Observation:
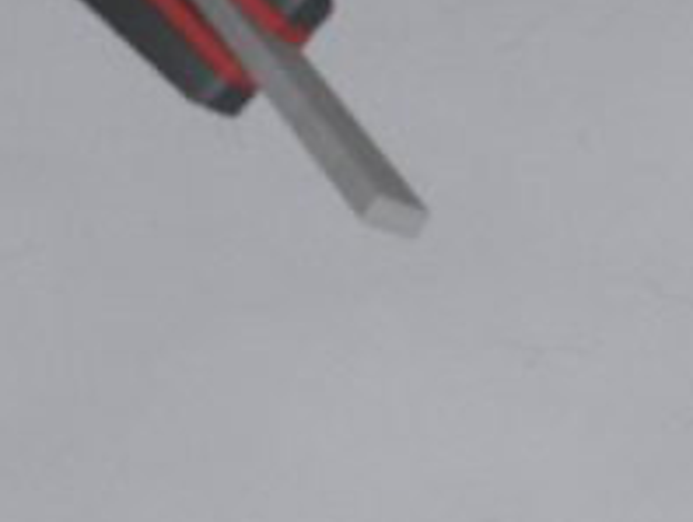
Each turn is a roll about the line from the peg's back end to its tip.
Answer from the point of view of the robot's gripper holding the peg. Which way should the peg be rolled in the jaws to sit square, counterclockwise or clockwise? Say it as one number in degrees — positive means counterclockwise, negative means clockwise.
12
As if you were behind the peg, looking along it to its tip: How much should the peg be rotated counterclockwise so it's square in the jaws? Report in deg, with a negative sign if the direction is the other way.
12
